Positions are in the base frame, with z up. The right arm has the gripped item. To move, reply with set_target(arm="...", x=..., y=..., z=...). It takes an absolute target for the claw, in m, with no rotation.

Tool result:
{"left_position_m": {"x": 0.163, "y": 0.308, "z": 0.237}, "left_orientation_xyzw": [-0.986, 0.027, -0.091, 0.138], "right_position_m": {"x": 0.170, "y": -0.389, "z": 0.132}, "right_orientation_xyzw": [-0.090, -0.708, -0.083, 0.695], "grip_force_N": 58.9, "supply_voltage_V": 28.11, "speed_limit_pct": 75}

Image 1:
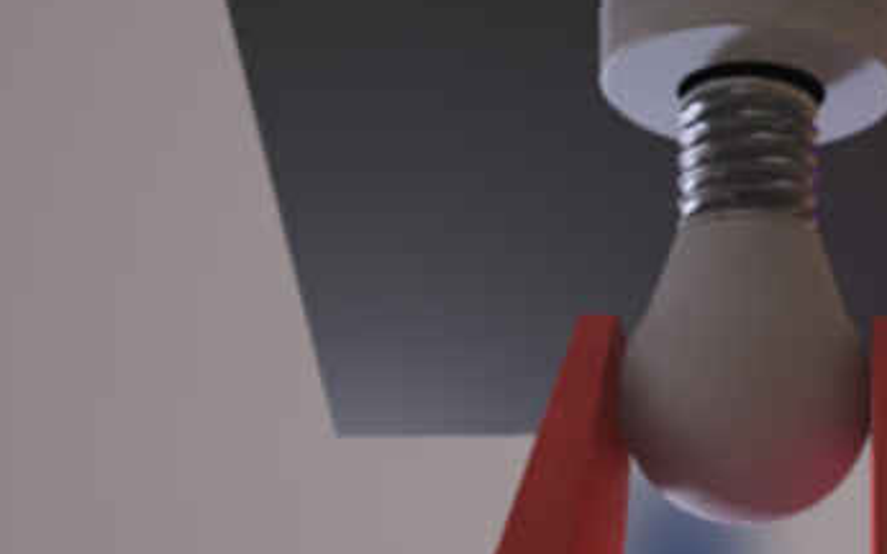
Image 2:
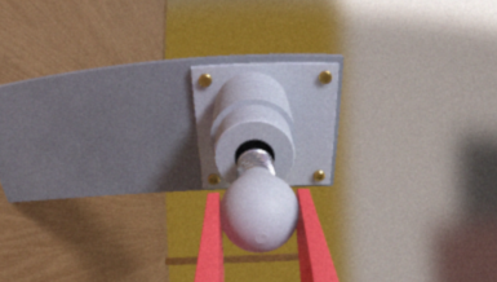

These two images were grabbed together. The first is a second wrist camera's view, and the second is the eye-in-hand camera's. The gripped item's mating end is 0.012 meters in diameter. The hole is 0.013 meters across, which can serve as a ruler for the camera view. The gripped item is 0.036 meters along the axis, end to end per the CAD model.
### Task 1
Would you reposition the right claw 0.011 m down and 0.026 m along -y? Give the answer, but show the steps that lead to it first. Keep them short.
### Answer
Now at {"x": 0.170, "y": -0.389, "z": 0.132}
Move by {"x": 0.000, "y": -0.026, "z": -0.011}
x: 0.170 + 0.000 = 0.170
y: -0.389 - 0.026 = -0.415
z: 0.132 - 0.011 = 0.121
Final answer: set_target(arm="right", x=0.170, y=-0.415, z=0.121)
